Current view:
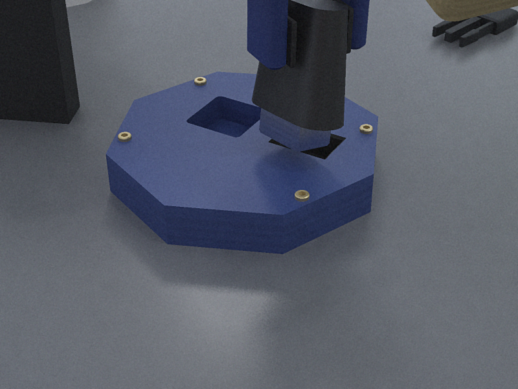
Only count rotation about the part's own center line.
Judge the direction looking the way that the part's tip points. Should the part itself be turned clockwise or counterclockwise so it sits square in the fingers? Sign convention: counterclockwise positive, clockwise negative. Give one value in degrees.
-10
